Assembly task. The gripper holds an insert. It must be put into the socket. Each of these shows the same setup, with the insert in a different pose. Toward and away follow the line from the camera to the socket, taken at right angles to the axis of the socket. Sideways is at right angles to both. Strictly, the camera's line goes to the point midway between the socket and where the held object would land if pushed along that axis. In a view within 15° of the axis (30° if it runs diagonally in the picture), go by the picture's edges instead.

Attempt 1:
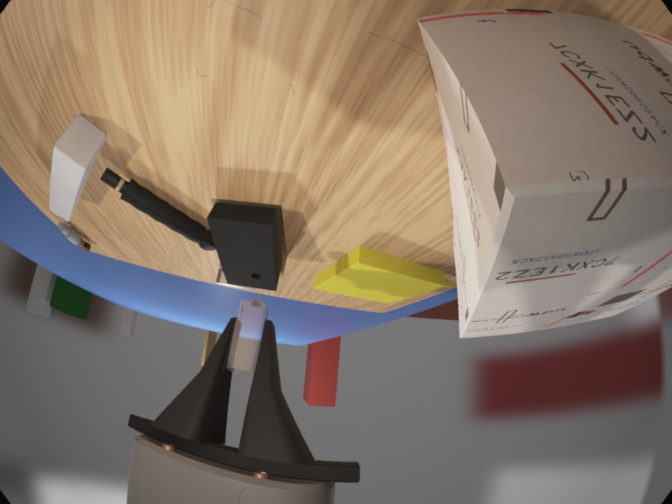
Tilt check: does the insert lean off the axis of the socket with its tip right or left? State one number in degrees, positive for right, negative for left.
-0.7
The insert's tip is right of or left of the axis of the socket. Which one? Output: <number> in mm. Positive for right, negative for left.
3.1
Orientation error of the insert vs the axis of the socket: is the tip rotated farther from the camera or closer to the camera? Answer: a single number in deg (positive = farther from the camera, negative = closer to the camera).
-1.9
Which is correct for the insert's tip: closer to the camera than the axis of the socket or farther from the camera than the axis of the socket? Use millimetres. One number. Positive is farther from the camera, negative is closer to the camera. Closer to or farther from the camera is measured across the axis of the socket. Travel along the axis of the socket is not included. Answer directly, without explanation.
-2.7

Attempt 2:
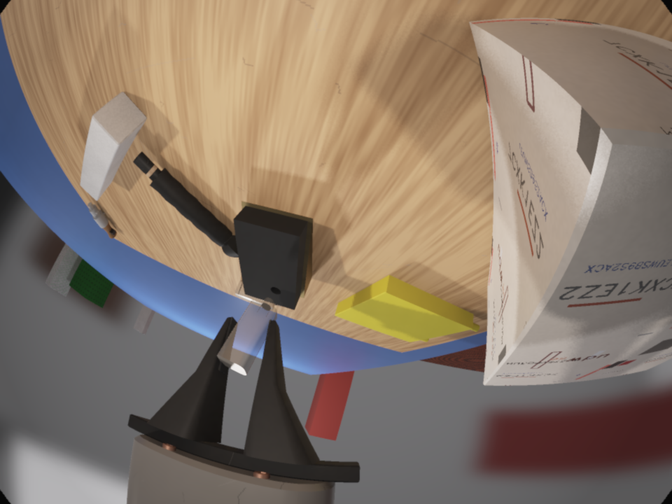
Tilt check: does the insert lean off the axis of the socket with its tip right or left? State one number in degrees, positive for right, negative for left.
4.4
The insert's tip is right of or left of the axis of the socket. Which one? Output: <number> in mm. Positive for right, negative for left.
-0.4
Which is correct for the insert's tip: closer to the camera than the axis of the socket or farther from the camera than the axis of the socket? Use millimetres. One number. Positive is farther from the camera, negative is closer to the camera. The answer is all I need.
1.5

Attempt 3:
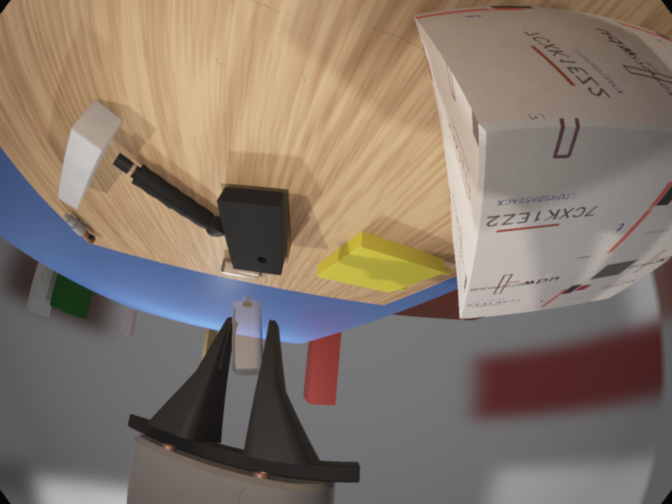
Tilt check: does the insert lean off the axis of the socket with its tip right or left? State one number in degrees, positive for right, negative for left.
-12.1
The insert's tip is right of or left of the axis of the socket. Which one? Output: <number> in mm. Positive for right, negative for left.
-2.1
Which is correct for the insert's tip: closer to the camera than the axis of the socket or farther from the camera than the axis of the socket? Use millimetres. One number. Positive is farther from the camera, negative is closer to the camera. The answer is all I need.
1.1

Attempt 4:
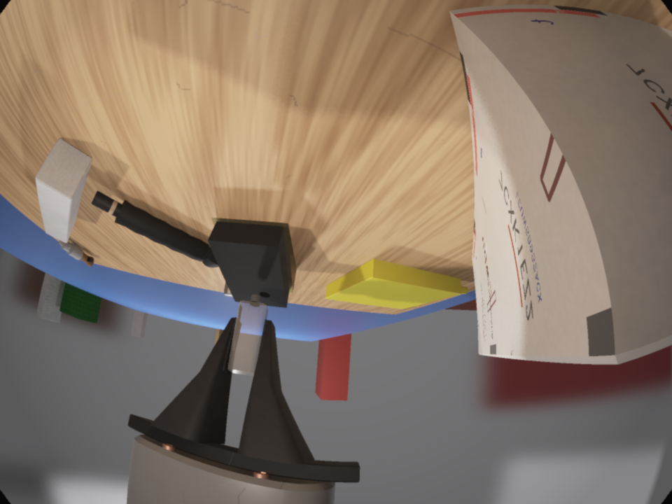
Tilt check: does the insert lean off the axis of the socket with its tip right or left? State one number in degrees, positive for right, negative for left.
-1.9
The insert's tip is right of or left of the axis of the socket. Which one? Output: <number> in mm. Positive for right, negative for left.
-3.6
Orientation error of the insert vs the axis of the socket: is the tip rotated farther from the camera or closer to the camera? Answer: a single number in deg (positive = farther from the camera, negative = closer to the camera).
-2.3
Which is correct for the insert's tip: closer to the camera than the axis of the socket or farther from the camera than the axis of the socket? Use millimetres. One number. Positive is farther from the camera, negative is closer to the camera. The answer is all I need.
-1.3

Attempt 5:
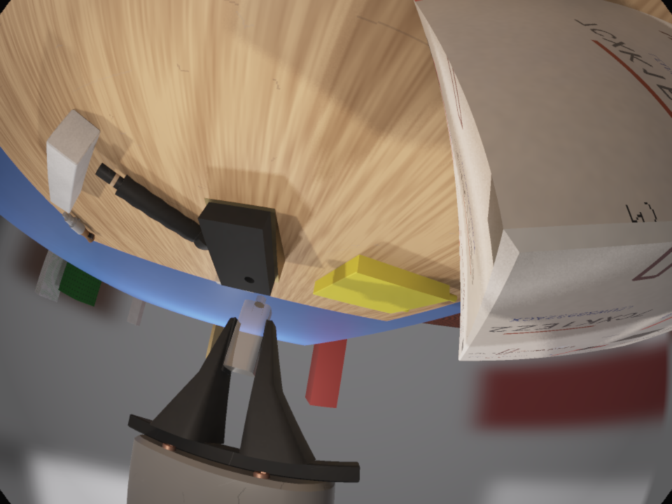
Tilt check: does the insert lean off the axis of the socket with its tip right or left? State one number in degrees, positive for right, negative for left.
0.6
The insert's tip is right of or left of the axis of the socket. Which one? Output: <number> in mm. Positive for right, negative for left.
8.0

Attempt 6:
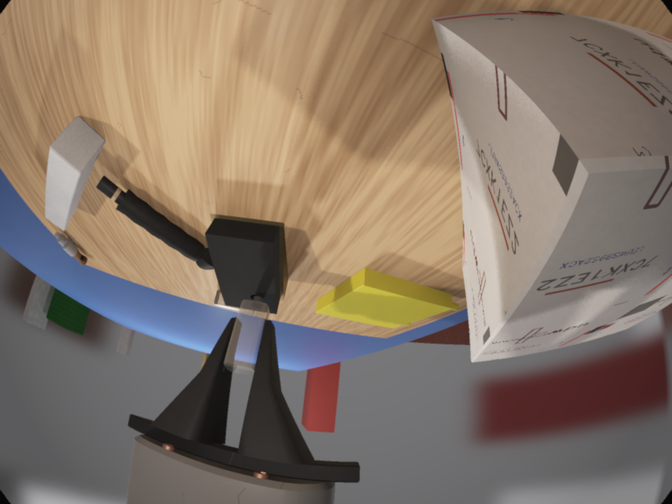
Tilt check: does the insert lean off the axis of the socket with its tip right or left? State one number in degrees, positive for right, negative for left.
-0.2
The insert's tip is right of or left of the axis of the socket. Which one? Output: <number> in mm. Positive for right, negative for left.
1.3
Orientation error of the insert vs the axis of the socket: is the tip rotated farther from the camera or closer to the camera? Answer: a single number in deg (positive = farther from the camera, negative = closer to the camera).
-0.1
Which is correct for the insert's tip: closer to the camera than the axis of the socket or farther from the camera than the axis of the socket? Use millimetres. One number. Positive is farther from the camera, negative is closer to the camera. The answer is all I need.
-0.8

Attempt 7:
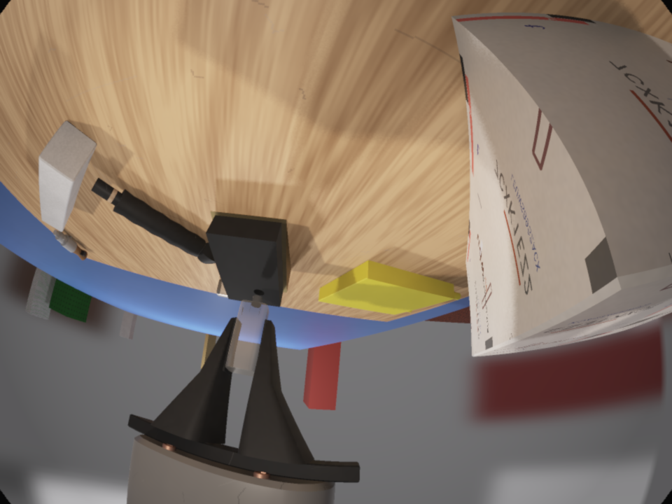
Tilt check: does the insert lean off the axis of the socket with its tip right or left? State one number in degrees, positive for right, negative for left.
0.0
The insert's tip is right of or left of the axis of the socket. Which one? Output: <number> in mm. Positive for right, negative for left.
0.0
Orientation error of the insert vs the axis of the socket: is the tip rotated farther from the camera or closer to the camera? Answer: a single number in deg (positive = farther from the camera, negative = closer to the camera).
0.0
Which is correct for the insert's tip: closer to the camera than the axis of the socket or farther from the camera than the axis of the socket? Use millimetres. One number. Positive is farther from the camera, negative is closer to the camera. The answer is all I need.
0.0

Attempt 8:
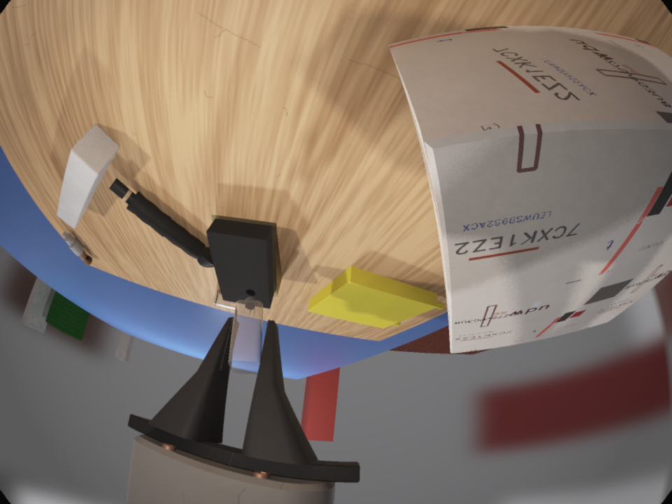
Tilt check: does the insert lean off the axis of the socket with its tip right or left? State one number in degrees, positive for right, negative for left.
-9.3
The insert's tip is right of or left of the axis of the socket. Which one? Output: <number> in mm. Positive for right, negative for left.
1.1
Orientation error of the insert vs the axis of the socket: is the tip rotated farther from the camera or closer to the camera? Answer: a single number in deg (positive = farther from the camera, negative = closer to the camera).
7.5
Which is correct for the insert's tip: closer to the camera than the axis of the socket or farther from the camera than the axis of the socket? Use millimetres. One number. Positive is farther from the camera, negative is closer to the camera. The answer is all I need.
-6.3
